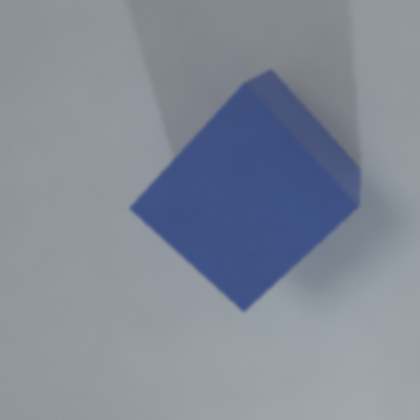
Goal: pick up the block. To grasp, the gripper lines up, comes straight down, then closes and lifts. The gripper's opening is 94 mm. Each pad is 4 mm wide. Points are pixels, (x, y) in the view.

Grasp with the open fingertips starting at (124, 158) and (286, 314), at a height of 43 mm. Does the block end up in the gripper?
Yes
